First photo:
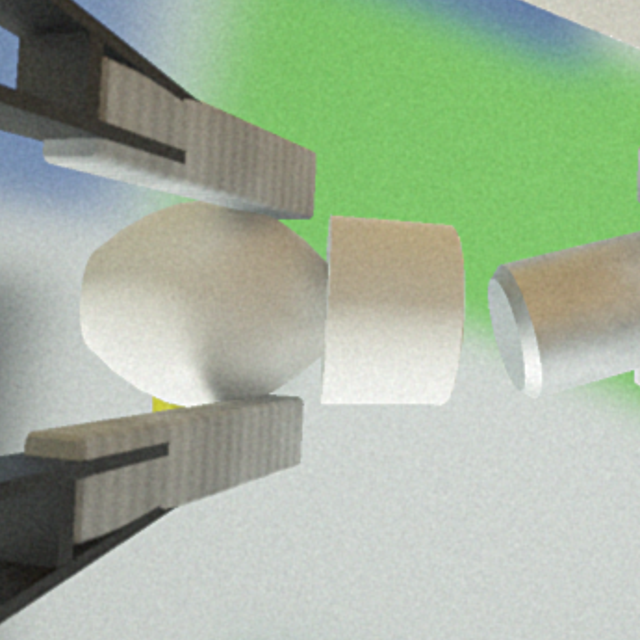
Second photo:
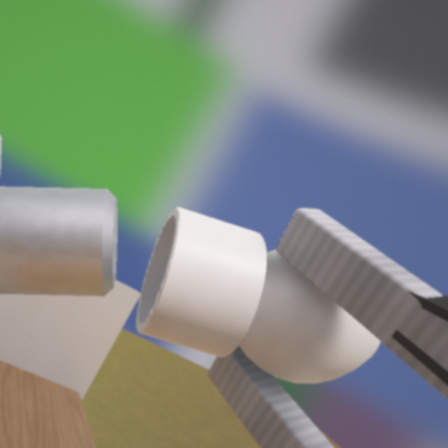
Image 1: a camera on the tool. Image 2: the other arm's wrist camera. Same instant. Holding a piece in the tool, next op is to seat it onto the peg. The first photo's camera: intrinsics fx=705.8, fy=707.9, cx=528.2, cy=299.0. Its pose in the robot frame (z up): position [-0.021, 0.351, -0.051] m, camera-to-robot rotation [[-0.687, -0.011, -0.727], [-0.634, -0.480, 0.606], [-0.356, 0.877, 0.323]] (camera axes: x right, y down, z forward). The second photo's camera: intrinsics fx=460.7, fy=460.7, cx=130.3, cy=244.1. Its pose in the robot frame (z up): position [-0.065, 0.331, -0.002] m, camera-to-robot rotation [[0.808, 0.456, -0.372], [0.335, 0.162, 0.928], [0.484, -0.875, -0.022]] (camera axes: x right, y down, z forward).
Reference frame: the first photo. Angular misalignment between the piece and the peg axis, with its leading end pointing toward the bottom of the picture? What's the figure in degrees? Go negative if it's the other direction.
+16.5
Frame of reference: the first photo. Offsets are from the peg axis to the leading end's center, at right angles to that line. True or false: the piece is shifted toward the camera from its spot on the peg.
True
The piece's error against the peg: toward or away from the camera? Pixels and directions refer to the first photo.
Toward
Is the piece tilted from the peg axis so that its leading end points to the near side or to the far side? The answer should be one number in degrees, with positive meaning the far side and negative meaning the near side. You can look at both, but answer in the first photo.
+4.1
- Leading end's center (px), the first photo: (445, 314)
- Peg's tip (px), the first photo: (505, 334)
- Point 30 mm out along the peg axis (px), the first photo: (328, 382)
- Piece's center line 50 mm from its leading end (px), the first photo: (103, 299)
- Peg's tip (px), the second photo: (115, 242)
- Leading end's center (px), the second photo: (156, 269)
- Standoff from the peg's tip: 9 mm
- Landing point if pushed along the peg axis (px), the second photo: (115, 268)
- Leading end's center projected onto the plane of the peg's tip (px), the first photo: (498, 300)
